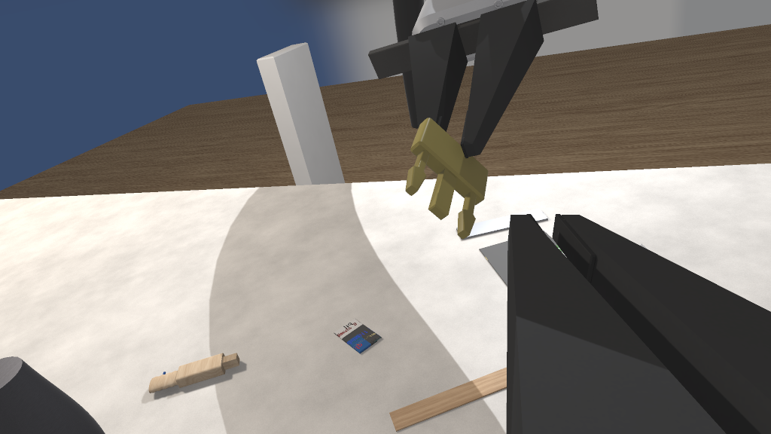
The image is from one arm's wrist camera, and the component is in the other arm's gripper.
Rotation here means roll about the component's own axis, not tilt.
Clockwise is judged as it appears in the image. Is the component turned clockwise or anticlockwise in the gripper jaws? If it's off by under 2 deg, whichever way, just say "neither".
Anticlockwise

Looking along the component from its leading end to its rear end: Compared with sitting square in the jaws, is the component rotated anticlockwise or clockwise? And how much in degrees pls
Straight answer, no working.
28.8 deg anticlockwise

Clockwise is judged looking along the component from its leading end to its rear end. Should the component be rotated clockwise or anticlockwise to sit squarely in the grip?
Clockwise
